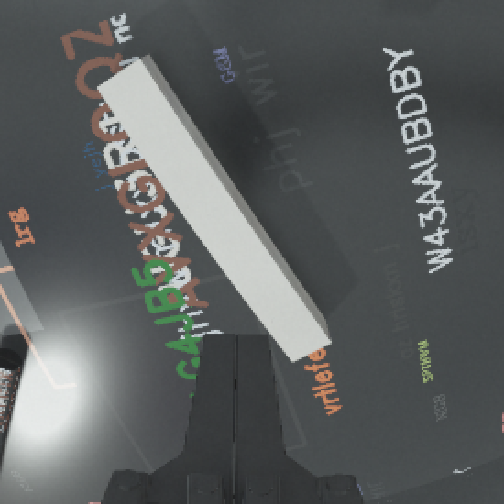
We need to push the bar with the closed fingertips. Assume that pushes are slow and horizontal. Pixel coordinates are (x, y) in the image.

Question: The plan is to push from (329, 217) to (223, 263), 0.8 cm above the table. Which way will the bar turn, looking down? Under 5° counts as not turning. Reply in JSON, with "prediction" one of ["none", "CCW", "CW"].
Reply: {"prediction": "CW"}
